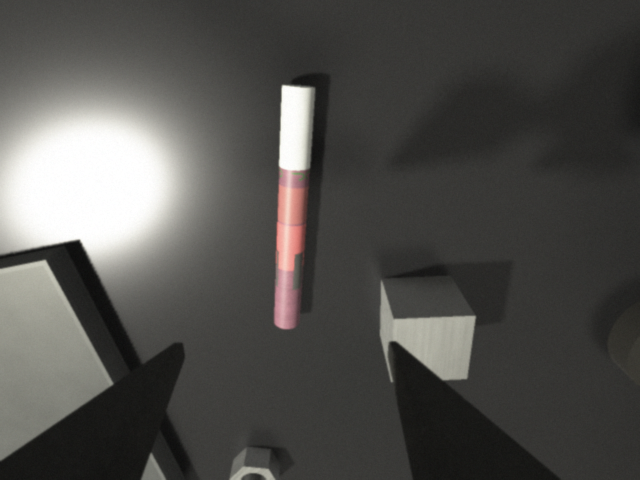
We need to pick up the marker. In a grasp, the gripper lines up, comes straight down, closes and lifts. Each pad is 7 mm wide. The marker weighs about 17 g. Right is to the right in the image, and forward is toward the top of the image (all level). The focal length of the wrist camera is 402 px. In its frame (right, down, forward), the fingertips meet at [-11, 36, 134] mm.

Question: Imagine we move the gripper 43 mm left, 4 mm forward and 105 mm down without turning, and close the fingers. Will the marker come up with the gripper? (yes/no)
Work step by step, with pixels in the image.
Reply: Open fingertips: [161, 221] and [281, 221]
Their height above the table: 7 mm
Way in: a finger hits the marker at [284, 230].
Answer: no
